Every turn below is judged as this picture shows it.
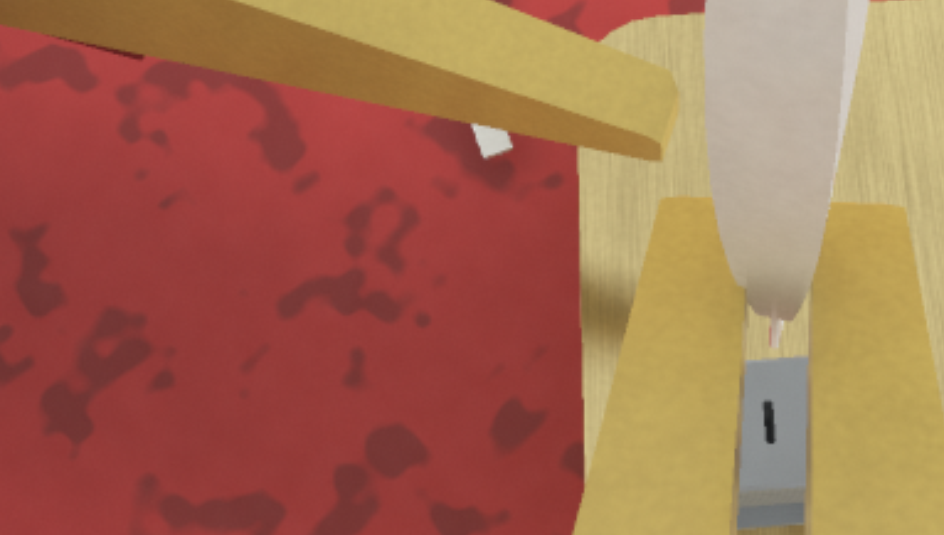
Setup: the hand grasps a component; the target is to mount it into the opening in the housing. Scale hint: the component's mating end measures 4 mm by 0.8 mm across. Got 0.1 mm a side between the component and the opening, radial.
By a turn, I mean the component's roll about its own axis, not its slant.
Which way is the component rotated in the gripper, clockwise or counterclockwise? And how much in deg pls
10 deg clockwise
